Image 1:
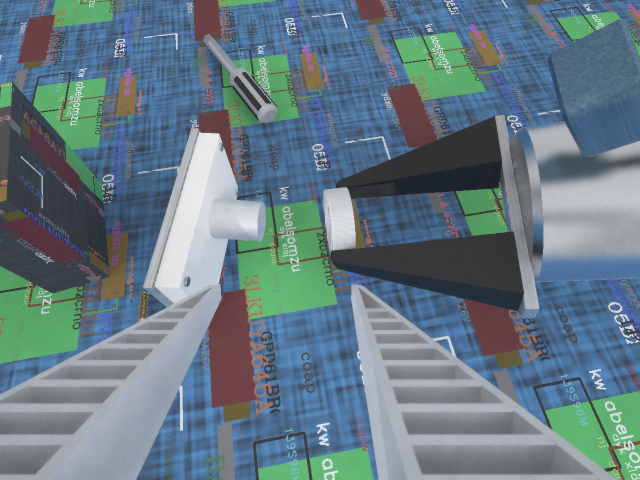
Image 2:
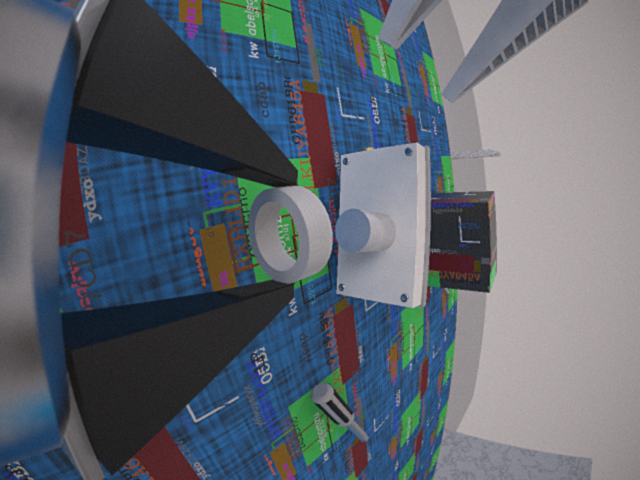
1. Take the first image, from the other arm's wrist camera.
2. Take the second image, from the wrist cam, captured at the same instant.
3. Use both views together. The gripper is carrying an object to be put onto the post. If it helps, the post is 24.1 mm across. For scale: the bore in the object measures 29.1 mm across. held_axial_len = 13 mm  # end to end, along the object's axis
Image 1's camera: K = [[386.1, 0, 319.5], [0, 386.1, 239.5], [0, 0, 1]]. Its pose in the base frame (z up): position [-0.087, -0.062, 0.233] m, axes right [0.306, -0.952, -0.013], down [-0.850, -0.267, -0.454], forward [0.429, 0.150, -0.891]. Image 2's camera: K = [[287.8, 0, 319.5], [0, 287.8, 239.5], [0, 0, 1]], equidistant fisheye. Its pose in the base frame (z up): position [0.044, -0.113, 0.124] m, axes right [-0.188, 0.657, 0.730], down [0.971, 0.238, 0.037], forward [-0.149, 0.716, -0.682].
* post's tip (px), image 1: (261, 221)
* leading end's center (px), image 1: (327, 222)
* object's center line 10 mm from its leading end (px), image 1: (344, 221)
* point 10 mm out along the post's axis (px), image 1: (278, 222)
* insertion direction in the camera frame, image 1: [-1.00, -0.07, 0.05]
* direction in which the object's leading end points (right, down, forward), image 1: [-0.99, 0.12, -0.06]
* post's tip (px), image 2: (352, 230)
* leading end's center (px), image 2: (298, 231)
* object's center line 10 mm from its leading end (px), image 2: (281, 235)
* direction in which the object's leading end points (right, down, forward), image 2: [0.68, -0.20, 0.71]
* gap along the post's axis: 39.9 mm
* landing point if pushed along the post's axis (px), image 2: (352, 233)
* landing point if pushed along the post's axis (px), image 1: (262, 218)
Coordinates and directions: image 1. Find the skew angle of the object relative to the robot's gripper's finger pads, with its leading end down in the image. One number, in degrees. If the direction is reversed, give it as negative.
12
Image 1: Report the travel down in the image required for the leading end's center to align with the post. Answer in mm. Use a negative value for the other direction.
1.8
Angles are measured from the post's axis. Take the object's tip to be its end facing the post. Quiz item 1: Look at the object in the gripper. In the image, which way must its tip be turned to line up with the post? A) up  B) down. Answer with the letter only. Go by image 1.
A
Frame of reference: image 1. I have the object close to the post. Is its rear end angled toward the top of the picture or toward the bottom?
Top
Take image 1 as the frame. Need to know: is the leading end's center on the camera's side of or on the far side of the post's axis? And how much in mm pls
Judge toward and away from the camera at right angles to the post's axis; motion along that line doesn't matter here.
far side, 0.5 mm
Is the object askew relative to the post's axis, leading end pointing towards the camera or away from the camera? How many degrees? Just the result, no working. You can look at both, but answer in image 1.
towards, 6°
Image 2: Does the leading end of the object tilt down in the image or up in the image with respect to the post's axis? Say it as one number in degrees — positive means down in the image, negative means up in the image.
-12
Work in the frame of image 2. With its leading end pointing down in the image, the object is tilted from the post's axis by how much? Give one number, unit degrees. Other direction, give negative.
-12
